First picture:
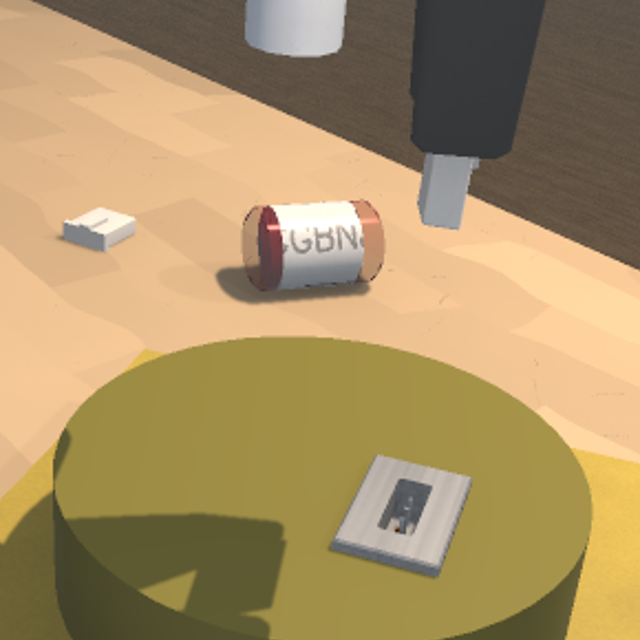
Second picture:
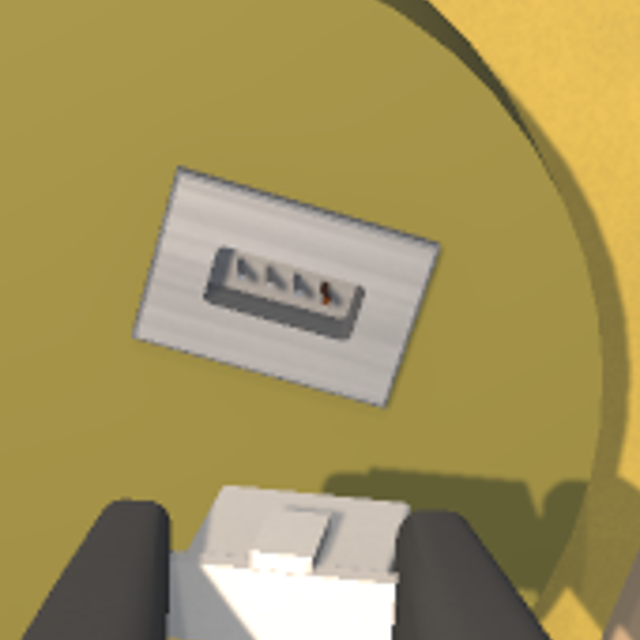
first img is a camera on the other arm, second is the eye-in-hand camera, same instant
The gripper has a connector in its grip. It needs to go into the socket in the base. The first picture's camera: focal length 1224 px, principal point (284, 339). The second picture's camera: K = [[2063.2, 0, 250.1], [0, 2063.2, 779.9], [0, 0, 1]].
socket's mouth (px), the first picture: (405, 506)
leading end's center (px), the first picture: (437, 217)
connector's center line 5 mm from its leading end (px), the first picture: (443, 183)
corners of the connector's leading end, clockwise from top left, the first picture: (416, 204), (452, 209), (460, 231), (421, 225)
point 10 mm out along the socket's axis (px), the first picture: (412, 456)
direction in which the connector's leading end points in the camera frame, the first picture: [-0.14, 0.94, 0.30]
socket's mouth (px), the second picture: (284, 294)
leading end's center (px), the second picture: (314, 525)
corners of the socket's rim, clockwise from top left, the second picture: (218, 244), (367, 287), (348, 343), (201, 301)
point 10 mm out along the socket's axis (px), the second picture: (286, 327)
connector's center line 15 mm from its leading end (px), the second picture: (283, 597)
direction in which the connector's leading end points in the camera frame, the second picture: [0.17, -0.45, 0.87]
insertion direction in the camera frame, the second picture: [-0.01, -0.52, 0.85]
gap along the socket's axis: 52.7 mm
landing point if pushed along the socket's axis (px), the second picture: (296, 309)
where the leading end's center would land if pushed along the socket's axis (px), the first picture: (397, 509)

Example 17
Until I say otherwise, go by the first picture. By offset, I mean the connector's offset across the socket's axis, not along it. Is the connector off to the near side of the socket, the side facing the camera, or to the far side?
near

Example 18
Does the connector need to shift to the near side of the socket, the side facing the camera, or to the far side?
far

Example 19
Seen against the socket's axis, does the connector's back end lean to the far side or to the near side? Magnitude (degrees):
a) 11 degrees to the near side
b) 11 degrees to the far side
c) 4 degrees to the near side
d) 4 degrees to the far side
b

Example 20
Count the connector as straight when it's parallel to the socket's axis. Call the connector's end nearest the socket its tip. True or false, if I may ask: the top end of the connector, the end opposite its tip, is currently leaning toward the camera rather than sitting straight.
False

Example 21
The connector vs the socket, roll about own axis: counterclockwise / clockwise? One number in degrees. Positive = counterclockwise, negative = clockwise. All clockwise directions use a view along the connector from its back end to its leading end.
+14

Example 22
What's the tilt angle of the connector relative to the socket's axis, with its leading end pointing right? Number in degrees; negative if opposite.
-2

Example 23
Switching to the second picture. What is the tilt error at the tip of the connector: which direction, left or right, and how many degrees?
Right, 10°

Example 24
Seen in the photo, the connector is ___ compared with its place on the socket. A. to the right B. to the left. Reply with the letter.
A

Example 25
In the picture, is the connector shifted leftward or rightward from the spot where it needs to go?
It's shifted rightward.
